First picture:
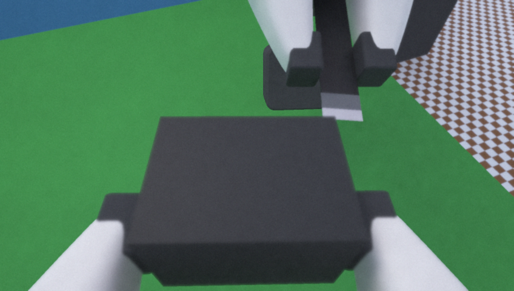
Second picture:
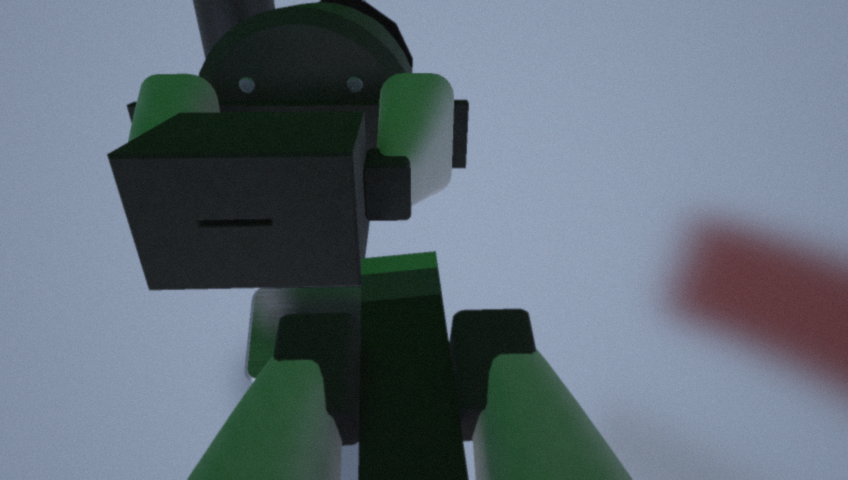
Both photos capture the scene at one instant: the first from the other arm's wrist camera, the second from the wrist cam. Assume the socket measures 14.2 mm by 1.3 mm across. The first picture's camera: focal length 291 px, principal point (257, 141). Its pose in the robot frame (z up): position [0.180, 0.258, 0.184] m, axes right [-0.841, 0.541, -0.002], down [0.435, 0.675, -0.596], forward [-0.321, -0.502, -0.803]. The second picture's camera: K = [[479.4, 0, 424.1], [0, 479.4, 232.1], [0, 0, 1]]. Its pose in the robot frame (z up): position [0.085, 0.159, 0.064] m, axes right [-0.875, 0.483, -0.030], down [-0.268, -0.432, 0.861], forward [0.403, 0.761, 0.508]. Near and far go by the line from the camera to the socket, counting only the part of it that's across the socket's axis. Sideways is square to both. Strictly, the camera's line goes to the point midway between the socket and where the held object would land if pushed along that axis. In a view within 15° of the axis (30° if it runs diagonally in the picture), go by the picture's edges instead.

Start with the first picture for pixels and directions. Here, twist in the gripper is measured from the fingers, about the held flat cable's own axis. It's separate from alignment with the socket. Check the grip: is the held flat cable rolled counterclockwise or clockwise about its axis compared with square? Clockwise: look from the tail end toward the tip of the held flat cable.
counterclockwise

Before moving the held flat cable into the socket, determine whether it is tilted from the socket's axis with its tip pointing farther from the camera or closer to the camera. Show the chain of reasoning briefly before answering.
Tip at (342, 120)
50 mm back along its center line: (330, 10)
If it were straight, that would be at (318, 38)
The difference has a component of 28.0 px closer to the camera
At about 2.22 px/mm, that's 28.0 / 2.22 = 12.6 mm
Its tail end leans asin(12.6 / 50) = 15° that way, so its tip points farther from the camera
So: farther

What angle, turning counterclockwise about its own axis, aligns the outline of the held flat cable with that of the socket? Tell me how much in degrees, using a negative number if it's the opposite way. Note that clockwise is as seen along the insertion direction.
-4

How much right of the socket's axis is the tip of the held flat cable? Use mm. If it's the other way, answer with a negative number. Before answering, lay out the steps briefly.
Tip at (342, 120), socket at (243, 152)
Gap along the axis ≈ 12.0 mm
Pushed straight in, it lands at (351, 148)
Its miss has a component of 106.8 px right
Scale that way ≈ 3.35 px/mm
Offset = 106.8 / 3.35 = 31.9 mm
So: 31.9

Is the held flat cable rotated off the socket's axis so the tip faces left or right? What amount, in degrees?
6 degrees left

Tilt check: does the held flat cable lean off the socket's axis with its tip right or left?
left
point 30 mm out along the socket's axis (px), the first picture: (244, 87)
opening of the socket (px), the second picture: (235, 222)
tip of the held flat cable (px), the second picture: (398, 255)
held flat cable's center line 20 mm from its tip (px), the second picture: (405, 350)
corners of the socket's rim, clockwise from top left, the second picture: (198, 220), (271, 219), (271, 225), (199, 226)
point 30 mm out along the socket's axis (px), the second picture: (171, 315)
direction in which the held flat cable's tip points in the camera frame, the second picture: [-0.08, -0.68, 0.73]
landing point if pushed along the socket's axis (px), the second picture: (399, 225)

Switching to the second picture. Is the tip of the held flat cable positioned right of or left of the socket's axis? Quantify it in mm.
30.5 mm right

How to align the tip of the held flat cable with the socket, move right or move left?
left
